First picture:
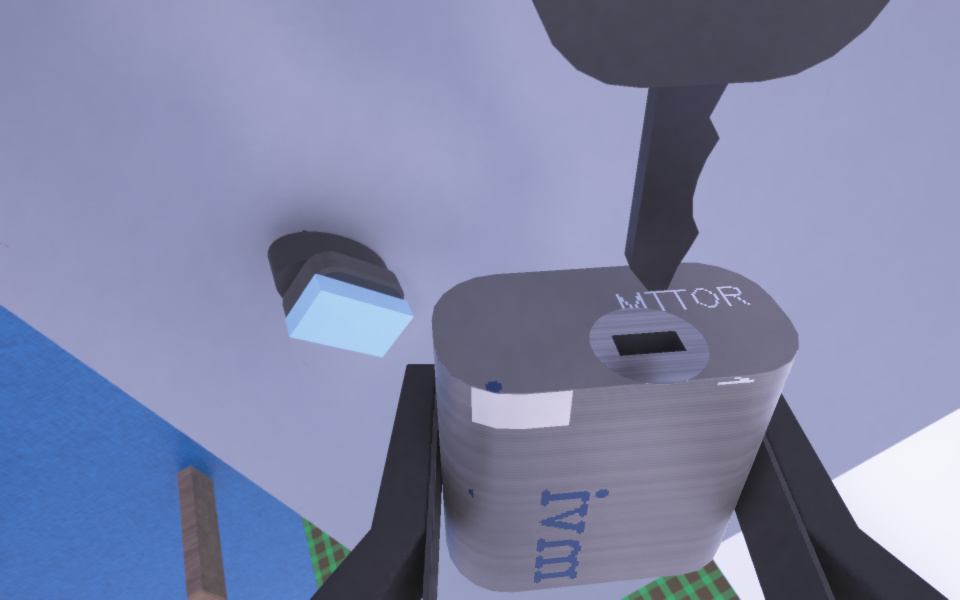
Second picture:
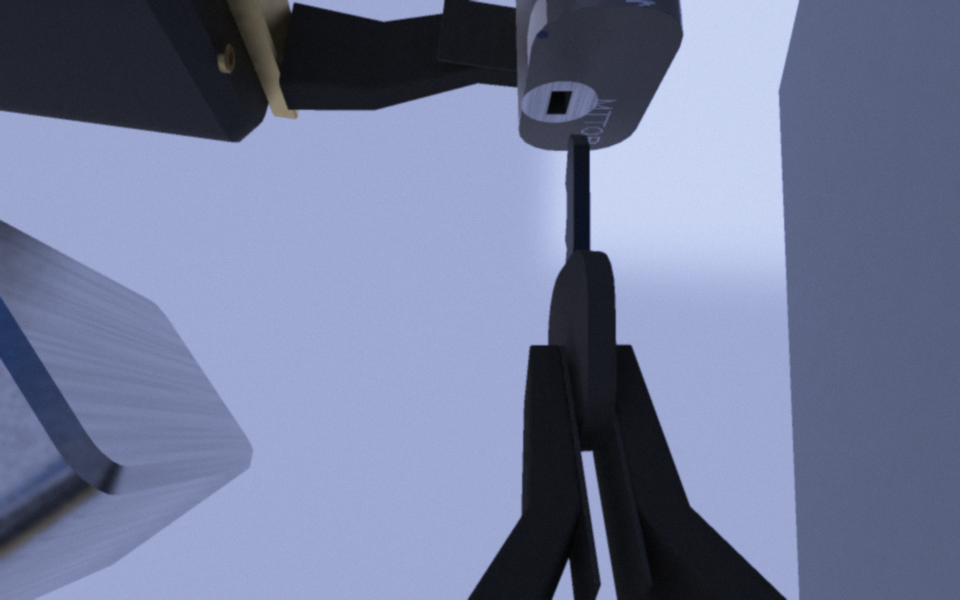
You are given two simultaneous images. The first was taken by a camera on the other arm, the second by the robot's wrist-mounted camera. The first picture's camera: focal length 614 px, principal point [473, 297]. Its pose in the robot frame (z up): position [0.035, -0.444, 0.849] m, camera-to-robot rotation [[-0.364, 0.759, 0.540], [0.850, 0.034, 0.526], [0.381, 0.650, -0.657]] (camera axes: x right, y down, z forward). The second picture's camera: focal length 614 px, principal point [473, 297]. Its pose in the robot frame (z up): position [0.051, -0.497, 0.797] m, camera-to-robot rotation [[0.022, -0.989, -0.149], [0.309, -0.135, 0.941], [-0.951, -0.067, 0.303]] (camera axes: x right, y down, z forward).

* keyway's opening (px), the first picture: [648, 343]
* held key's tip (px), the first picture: [654, 282]
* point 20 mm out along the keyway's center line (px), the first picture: [684, 168]
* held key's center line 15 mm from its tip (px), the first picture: [679, 150]
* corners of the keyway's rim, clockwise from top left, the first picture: [610, 335], [675, 331], [686, 351], [619, 356]
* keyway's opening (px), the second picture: [559, 102]
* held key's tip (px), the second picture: [577, 137]
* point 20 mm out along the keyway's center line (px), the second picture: [563, 218]
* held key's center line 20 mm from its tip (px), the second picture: [576, 254]
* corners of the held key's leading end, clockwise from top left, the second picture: [570, 134], [586, 135], [583, 141], [567, 140]
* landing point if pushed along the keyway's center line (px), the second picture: [575, 105]
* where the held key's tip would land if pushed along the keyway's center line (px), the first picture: [645, 326]
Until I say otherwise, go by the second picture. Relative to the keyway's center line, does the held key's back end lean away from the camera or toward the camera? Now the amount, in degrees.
2° toward
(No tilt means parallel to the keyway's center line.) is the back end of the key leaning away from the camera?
no
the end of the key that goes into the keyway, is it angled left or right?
right
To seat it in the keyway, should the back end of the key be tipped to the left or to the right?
right
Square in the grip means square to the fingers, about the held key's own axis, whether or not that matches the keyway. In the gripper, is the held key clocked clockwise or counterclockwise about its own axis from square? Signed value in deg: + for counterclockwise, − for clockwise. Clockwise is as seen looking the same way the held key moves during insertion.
-3
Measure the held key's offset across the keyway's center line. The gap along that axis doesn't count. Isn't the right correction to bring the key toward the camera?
Yes
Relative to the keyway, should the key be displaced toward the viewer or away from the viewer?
Toward the viewer
